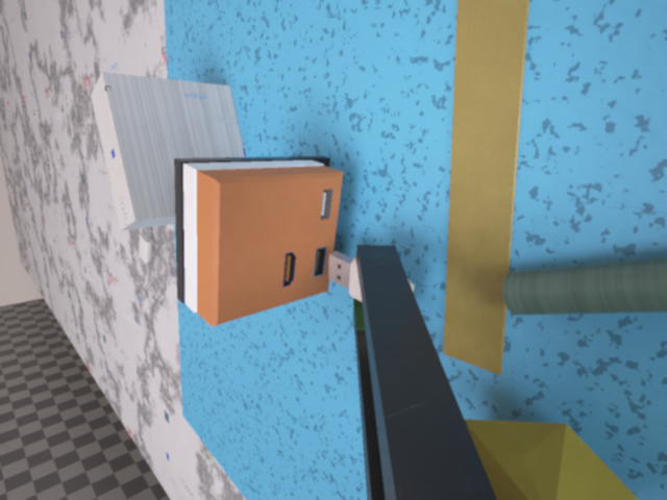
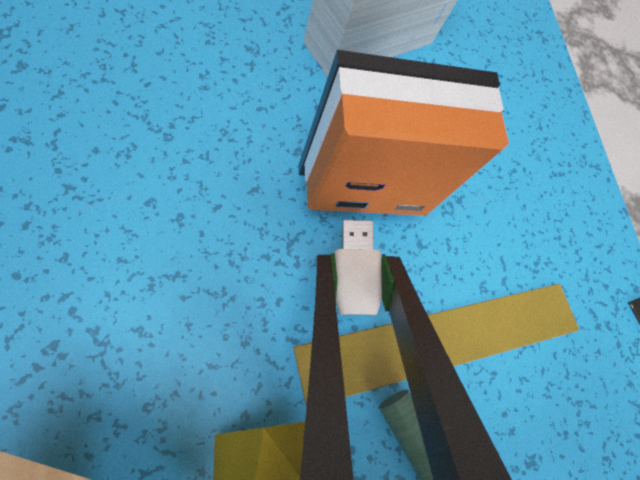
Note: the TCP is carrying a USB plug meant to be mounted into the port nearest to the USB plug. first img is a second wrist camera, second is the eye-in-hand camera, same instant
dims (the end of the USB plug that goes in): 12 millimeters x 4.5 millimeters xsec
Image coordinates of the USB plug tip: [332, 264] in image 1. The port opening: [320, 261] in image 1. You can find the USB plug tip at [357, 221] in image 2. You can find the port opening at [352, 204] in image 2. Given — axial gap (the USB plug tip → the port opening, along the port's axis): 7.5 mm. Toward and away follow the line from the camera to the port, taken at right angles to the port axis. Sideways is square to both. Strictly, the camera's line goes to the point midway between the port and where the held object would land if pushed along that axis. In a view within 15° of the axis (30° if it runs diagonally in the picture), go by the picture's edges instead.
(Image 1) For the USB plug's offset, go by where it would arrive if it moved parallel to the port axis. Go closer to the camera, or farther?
Farther.

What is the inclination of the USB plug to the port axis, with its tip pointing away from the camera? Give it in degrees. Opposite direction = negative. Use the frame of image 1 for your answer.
-7

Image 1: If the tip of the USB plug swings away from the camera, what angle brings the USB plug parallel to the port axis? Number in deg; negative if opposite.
7

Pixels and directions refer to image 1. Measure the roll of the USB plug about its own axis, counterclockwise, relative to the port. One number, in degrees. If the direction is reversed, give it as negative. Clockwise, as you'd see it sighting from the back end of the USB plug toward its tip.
10

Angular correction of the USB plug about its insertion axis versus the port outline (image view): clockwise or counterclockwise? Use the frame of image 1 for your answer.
clockwise
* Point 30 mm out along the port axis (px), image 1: [371, 290]
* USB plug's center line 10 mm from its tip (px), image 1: [350, 273]
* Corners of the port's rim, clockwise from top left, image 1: [317, 249], [325, 247], [322, 273], [314, 276]
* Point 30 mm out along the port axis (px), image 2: [357, 275]
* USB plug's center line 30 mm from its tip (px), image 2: [357, 296]
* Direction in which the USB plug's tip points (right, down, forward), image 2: [0.01, -0.98, 0.22]
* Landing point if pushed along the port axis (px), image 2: [356, 204]
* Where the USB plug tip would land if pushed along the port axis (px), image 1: [320, 258]

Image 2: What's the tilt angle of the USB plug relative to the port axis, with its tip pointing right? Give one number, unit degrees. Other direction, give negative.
4

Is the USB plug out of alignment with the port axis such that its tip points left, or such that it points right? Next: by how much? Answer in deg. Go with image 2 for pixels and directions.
Right, 4 deg
